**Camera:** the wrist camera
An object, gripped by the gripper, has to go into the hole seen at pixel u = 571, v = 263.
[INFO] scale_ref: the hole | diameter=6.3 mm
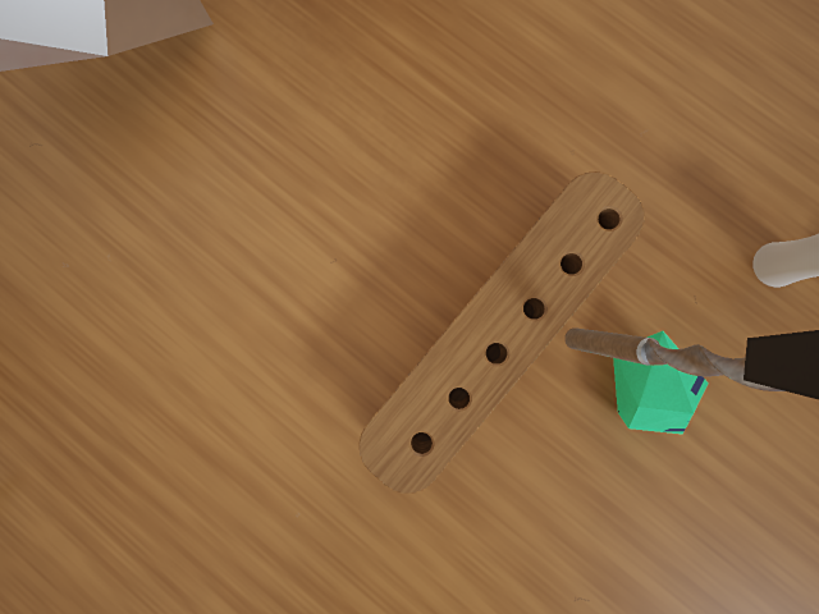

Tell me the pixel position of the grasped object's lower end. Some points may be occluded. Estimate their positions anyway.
(573, 338)
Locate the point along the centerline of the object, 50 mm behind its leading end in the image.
(711, 362)
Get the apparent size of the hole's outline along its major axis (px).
22 px
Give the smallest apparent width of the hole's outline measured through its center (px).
21 px
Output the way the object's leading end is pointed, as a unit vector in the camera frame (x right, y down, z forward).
[-0.17, -0.03, 0.99]
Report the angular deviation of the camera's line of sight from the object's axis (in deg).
28°
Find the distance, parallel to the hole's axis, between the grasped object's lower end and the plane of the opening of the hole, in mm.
8.4 mm
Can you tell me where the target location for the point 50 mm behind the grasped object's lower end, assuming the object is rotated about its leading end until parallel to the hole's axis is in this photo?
(646, 339)
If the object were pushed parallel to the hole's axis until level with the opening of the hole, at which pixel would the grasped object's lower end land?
(566, 338)
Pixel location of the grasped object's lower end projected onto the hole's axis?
(579, 259)
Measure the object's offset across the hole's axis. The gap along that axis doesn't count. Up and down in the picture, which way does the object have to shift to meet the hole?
Up
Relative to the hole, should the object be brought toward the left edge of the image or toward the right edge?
It should be brought toward the right edge.
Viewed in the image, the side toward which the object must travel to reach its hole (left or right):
Right
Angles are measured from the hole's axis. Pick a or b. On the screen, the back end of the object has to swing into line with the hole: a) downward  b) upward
b
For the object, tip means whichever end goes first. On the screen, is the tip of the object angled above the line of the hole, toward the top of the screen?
Yes
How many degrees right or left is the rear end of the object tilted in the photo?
13° right.
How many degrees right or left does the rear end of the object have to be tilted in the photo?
13° left.
